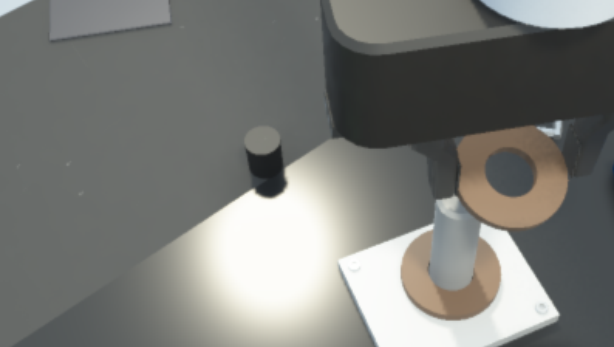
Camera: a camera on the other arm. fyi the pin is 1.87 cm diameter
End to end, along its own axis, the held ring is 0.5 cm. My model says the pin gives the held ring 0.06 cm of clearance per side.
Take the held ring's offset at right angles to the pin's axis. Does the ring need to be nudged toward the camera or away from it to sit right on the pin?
Toward it

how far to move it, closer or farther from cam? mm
closer, 7.1 mm

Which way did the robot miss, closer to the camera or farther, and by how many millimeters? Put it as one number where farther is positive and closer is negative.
+7.1 mm

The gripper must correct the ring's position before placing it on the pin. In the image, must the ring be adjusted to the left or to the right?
To the left

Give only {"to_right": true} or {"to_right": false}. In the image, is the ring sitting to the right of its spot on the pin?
{"to_right": true}

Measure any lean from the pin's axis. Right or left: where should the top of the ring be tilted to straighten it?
left

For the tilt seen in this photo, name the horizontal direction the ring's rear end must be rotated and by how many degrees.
Left, 9.5°

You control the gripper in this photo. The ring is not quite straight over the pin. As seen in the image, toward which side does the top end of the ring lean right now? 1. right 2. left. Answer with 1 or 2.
1

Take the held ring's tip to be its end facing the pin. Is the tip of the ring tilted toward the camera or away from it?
away
